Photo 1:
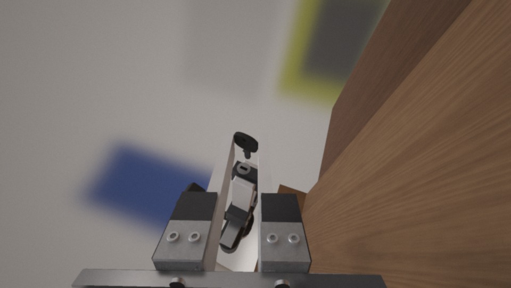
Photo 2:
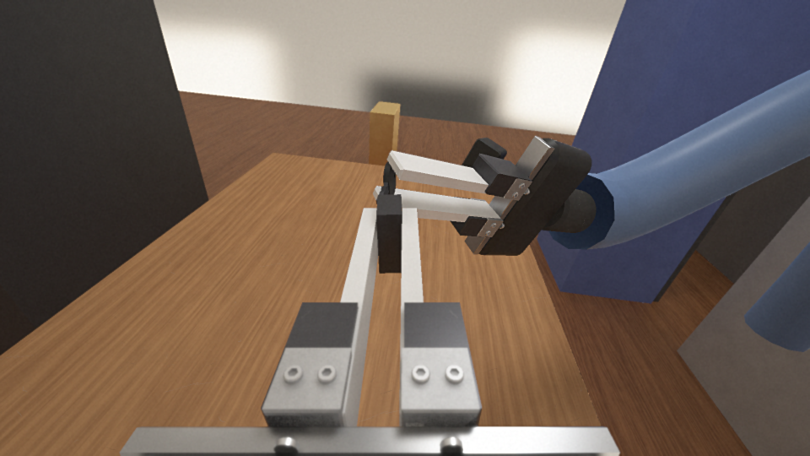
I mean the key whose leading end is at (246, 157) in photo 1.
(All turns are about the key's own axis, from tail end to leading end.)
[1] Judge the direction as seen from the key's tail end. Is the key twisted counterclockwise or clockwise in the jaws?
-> clockwise
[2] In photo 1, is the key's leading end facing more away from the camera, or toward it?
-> away
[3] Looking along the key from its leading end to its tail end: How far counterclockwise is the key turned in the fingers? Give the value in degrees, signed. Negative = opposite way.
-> 26
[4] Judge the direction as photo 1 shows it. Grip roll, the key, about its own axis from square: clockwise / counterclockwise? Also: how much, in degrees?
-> 26 degrees clockwise
